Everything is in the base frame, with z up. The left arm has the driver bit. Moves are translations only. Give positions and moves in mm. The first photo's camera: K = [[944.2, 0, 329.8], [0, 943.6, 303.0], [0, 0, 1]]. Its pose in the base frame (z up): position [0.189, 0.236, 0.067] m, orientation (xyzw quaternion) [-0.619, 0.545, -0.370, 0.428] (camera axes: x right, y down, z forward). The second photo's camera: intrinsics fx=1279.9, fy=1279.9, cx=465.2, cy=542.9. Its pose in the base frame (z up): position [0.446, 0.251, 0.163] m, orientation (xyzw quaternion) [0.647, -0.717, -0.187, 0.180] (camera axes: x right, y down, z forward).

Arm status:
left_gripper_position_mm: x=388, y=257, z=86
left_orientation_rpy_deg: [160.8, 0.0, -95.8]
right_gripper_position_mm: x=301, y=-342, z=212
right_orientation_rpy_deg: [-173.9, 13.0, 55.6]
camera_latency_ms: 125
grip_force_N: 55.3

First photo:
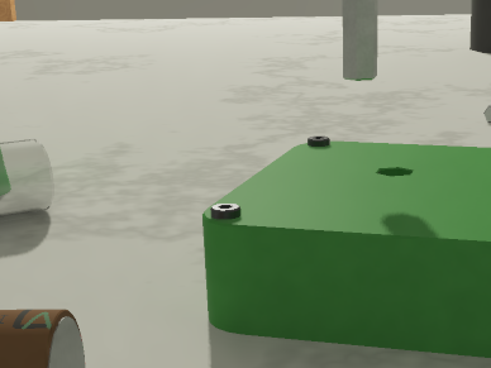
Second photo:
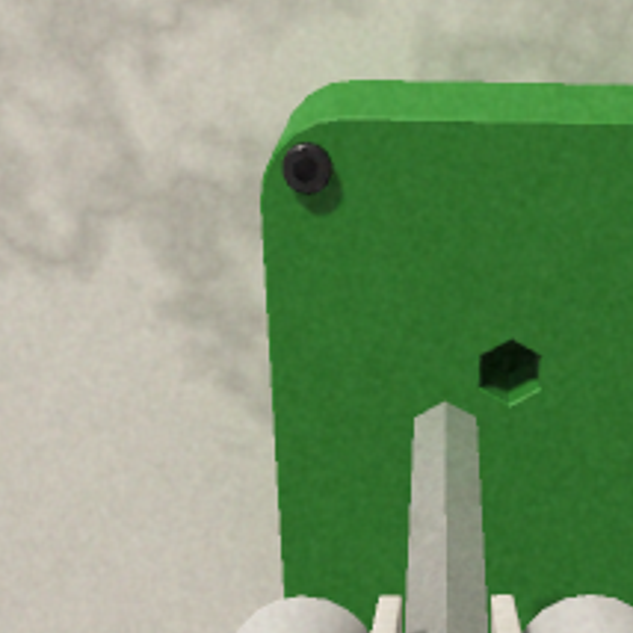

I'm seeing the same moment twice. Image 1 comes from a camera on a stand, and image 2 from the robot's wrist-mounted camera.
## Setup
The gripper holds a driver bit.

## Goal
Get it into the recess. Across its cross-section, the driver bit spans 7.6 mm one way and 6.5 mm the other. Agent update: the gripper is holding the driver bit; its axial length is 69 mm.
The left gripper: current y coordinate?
257

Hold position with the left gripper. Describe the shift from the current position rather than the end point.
x=0, y=0, z=0

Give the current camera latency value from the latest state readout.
125 ms
